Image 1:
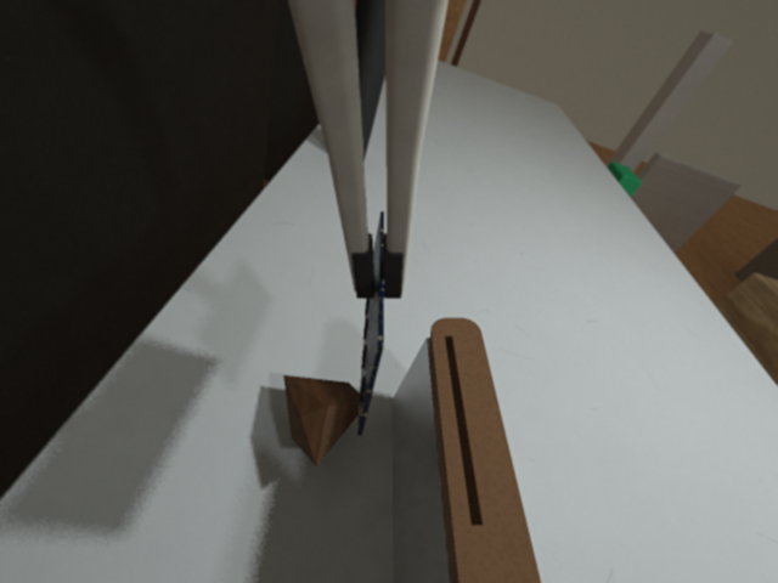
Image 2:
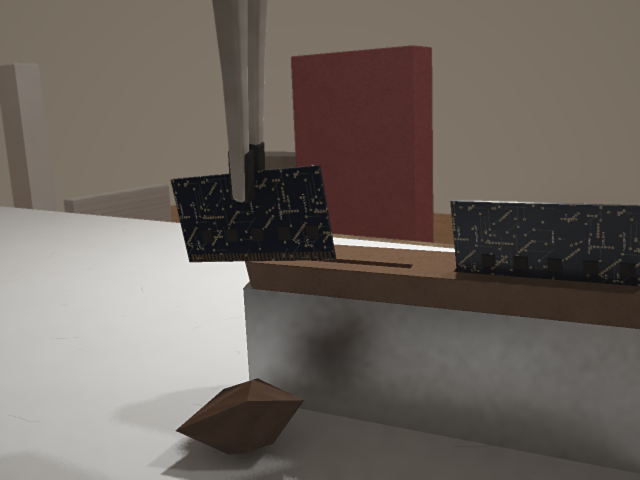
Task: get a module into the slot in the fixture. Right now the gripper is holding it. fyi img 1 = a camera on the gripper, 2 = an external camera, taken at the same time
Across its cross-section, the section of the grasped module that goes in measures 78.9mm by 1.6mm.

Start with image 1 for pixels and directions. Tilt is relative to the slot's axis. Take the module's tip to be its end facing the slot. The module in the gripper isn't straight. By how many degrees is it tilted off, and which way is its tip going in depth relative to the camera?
6.3°, tip toward the camera
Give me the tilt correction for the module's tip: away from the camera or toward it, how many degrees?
Away from the camera, 6.3°
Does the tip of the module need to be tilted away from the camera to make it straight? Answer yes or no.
yes
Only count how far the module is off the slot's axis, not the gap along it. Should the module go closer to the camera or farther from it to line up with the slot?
Closer
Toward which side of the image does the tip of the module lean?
Left
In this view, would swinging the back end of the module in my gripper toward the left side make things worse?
No
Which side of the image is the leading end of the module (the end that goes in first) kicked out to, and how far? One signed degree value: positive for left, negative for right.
9.7°
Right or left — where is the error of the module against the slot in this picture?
Left
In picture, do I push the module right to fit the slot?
Yes
